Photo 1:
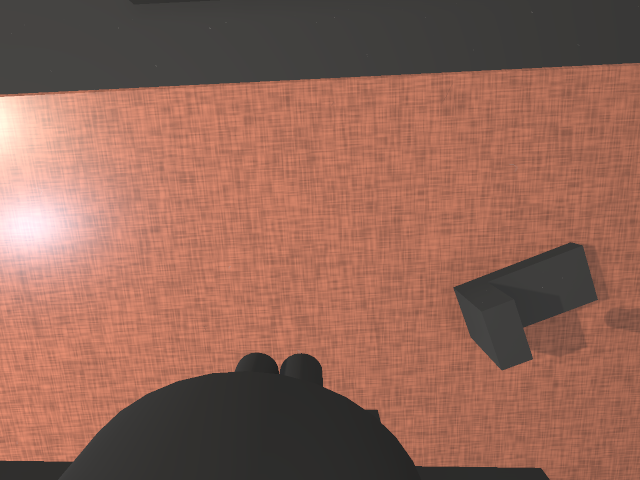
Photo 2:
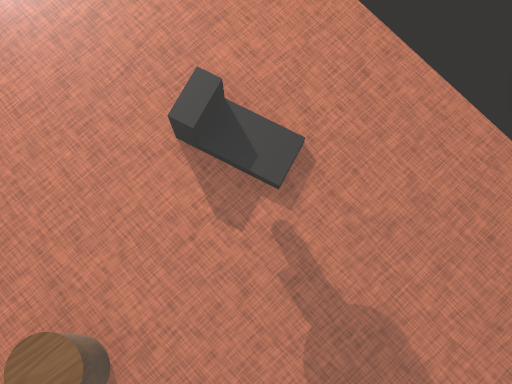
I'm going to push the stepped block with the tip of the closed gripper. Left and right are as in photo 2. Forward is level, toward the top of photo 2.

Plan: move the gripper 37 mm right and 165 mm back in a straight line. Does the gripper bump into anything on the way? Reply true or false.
false
